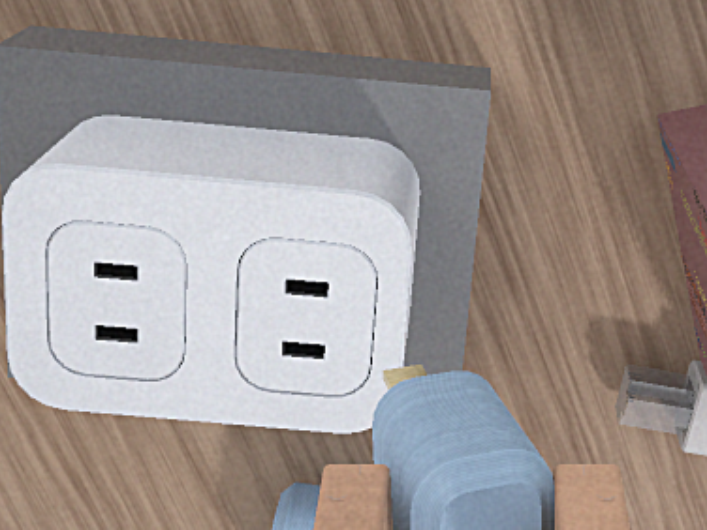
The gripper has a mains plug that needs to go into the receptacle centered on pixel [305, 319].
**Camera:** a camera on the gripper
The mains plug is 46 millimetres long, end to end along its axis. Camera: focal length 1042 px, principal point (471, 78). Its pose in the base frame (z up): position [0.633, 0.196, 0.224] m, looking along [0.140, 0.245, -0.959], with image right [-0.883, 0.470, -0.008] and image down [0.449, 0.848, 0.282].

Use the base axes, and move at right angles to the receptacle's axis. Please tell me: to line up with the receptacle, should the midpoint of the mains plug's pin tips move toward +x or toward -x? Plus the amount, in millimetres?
16.4 mm +x

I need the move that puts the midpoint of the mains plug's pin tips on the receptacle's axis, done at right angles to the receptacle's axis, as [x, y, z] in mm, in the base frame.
[16.4, -10.9, 0.0]

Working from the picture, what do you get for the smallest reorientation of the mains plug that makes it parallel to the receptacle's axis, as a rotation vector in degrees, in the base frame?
[2, 19, 0]

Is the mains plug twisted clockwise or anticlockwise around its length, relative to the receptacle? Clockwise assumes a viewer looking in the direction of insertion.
Anticlockwise

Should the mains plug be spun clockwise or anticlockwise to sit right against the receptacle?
clockwise

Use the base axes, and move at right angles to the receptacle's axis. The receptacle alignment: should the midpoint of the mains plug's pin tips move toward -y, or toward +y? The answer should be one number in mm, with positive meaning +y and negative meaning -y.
-10.9

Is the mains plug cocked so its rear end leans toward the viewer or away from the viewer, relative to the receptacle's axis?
Toward

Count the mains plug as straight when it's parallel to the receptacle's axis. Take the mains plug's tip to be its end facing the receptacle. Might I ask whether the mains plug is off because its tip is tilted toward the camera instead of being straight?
No
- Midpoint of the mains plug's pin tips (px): (403, 407)
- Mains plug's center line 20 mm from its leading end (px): (435, 471)
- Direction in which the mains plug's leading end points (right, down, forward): [-0.29, -0.15, 0.94]
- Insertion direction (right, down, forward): [0.01, -0.28, 0.96]
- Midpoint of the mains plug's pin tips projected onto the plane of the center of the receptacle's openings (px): (412, 329)
